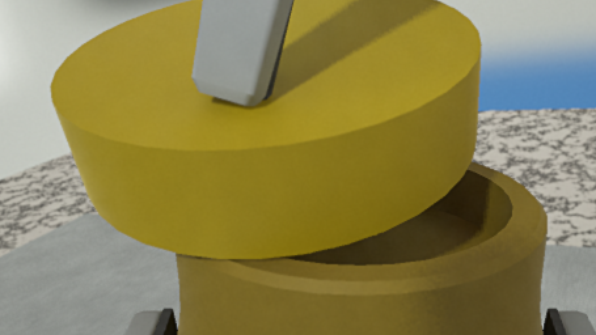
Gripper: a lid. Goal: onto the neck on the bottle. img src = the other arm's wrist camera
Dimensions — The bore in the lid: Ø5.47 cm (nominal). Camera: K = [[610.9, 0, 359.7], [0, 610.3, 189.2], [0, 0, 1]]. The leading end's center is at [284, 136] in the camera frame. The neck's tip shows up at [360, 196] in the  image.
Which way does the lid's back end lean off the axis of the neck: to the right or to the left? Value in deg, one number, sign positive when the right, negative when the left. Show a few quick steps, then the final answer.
Leading end at [284, 136]
10 mm back along its center line: [275, 75]
If it were straight, that would be at [281, 70]
The difference has a component of 5.5 px to the left
At about 6.96 px/mm, that's 5.5 / 6.96 = 0.8 mm
Its back end leans asin(0.8 / 10) = 5° that way, so its leading end points to the right
So: -5
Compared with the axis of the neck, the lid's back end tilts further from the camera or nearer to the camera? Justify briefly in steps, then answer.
If it were straight, the lid would be seen about 75° from end-on
It's seen about 61° from end-on
Its back end leans 75 - 61 = 14° nearer to the camera, so its leading end points further from the camera
So: Nearer
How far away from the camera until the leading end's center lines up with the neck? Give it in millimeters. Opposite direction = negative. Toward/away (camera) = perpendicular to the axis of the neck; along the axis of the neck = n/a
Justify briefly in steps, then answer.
Leading end at [284, 136], neck at [360, 196]
Gap along the axis ≈ 7.2 mm
Pushed straight on, it lands at [286, 180]
Its miss has a component of 17.1 px further from the camera
Scale that way ≈ 2.29 px/mm
Offset = 17.1 / 2.29 = 7.5 mm
So: -7.5
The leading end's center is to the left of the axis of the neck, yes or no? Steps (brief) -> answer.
Leading end at [284, 136], neck at [360, 196]
Gap along the axis ≈ 7.2 mm
Pushed straight on, it lands at [286, 180]
Its miss has a component of 73.1 px to the left
Scale that way ≈ 6.64 px/mm
Offset = 73.1 / 6.64 = 11.0 mm
So: Yes
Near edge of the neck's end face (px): [375, 281]
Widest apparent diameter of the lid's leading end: 392 px
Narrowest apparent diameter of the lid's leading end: 193 px
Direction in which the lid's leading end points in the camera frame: [0.06, 0.82, 0.56]
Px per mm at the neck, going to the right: 6.8
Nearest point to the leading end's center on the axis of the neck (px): [360, 149]
